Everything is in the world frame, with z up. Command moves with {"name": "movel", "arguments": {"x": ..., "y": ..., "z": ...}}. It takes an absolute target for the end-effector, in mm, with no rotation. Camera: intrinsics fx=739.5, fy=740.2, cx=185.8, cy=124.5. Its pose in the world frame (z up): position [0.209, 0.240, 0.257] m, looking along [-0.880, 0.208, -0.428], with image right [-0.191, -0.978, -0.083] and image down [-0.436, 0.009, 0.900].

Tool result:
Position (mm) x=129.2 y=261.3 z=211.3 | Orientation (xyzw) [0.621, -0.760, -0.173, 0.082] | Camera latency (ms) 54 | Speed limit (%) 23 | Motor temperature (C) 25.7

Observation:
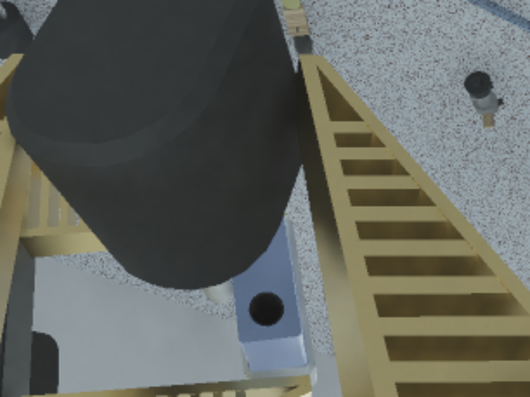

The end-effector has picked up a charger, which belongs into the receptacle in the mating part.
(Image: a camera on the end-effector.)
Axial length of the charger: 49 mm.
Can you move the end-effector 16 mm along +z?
{"name": "movel", "arguments": {"x": 129.2, "y": 261.3, "z": 227.3}}

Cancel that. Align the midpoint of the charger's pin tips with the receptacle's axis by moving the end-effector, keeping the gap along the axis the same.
{"name": "movel", "arguments": {"x": 128.9, "y": 260.2, "z": 208.2}}
